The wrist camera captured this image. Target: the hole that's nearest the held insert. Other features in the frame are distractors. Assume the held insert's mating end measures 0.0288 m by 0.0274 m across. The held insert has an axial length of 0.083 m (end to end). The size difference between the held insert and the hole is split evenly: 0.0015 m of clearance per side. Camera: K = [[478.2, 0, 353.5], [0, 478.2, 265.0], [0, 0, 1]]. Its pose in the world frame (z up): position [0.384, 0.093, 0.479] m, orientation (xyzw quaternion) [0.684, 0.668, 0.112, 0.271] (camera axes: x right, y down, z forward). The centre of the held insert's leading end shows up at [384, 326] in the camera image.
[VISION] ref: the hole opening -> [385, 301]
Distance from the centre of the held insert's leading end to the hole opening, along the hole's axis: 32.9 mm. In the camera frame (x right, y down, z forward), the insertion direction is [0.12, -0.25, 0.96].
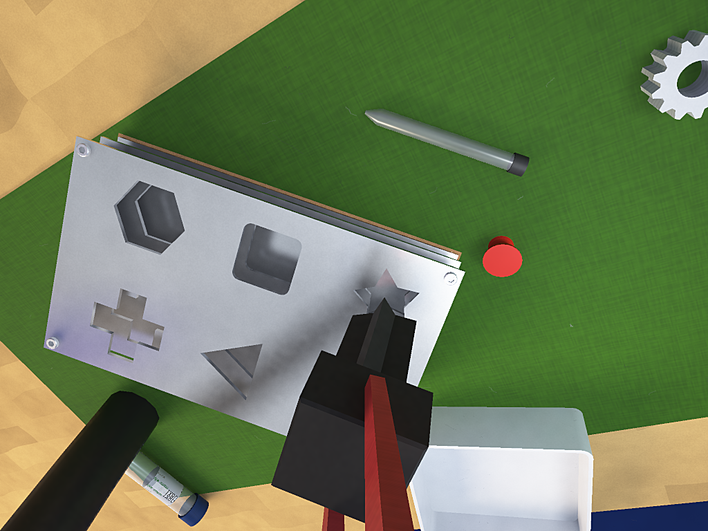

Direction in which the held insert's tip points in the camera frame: [0.20, -0.40, 0.89]
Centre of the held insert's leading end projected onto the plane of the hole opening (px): [388, 302]
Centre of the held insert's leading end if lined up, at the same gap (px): [381, 325]
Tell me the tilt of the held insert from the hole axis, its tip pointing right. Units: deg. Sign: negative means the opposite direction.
4
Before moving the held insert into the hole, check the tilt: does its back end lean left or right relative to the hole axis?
Left
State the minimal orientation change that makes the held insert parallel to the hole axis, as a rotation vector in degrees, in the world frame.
[-5, -9, -1]
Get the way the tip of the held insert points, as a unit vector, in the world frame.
[0.14, -0.02, -0.99]
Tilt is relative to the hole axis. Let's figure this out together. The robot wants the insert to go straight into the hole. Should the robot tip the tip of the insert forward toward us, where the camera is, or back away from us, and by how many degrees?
Back away from us, 10 degrees.
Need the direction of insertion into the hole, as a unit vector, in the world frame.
[0.29, -0.11, -0.95]
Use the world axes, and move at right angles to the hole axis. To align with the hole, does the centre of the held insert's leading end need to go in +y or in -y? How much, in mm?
-y, 1.2 mm
